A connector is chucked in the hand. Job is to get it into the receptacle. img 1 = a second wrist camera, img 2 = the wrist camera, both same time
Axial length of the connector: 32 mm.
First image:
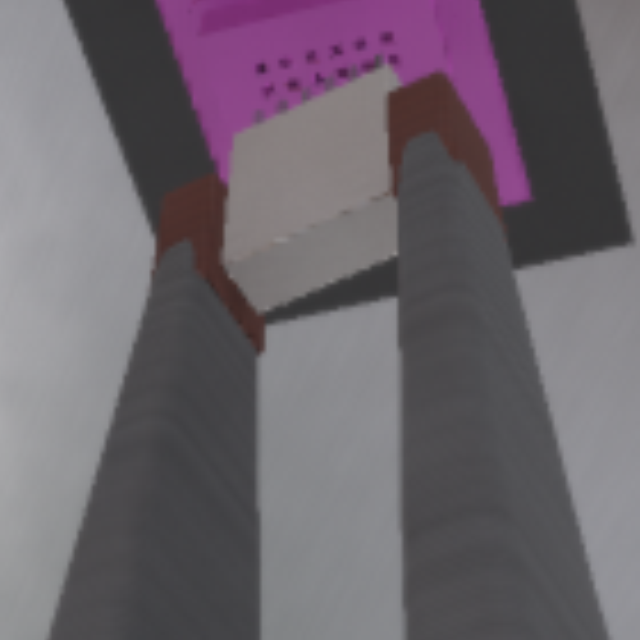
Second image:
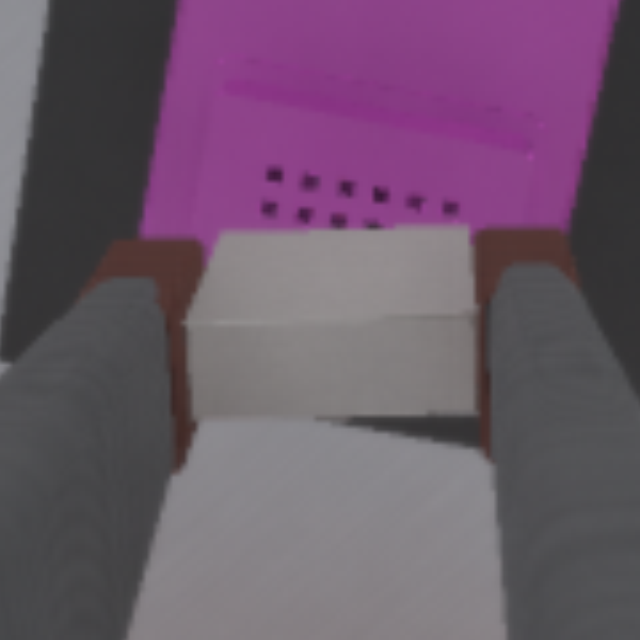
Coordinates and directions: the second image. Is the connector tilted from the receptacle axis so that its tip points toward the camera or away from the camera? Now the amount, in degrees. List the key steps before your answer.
If it were straight, the connector would be seen about 18° from end-on
It's seen about 16° from end-on
Its back end leans 18 - 16 = 2° toward the camera, so its tip points away from the camera
Answer: Away, 2°
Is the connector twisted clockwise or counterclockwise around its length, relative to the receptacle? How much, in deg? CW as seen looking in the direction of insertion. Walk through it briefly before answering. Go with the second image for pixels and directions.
Across its tip, its midline runs from (249, 255) to (449, 249)
Matched to the receptacle, that would run from (251, 233) to (447, 271)
So it's rolled about 13° counterclockwise
Answer: Counterclockwise, 13°
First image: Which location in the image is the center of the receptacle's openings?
(327, 65)
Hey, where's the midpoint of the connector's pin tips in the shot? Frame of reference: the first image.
(325, 95)
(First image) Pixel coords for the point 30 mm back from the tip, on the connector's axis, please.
(326, 243)
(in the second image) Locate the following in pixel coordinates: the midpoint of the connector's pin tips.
(350, 252)
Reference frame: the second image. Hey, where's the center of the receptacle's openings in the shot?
(359, 209)
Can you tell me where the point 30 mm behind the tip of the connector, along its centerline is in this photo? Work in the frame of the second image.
(333, 361)
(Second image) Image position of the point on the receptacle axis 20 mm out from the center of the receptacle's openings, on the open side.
(347, 274)
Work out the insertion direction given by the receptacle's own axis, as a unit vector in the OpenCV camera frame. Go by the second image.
[-0.02, -0.24, 0.97]
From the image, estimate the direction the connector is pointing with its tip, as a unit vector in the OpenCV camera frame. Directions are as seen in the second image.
[-0.04, -0.21, 0.98]
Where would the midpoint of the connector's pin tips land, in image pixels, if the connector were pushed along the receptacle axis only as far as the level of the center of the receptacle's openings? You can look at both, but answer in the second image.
(355, 221)
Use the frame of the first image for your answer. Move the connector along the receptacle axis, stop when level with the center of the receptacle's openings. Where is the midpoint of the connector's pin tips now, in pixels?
(325, 57)
